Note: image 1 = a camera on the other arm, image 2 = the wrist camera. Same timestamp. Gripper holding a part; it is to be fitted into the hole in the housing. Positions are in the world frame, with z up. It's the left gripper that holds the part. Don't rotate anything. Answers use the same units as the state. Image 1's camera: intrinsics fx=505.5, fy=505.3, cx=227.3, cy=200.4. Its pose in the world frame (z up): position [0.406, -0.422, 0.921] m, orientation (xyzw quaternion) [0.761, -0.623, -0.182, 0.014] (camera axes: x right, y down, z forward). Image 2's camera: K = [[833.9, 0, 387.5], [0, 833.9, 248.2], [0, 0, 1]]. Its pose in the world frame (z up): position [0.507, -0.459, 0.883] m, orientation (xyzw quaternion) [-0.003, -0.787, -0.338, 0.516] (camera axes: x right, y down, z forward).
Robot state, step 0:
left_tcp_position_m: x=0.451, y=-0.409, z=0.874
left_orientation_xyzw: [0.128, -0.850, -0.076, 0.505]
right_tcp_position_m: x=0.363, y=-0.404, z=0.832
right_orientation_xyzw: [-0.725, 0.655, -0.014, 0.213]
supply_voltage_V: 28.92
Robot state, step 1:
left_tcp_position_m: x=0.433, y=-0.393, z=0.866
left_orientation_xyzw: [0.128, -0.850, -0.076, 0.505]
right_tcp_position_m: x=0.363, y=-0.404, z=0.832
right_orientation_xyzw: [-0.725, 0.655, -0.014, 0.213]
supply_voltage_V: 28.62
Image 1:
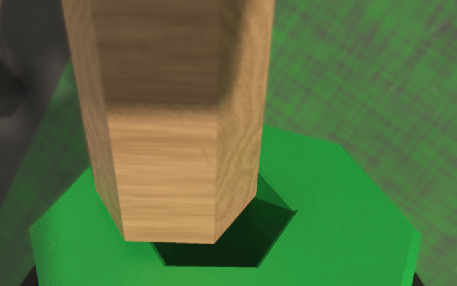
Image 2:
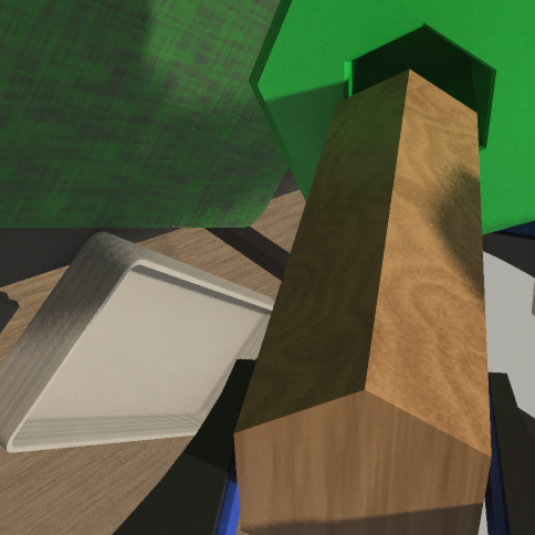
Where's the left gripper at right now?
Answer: x=0.433, y=-0.393, z=0.866
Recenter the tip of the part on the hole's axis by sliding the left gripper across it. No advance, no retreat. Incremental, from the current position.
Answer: x=0.000, y=-0.007, z=0.000
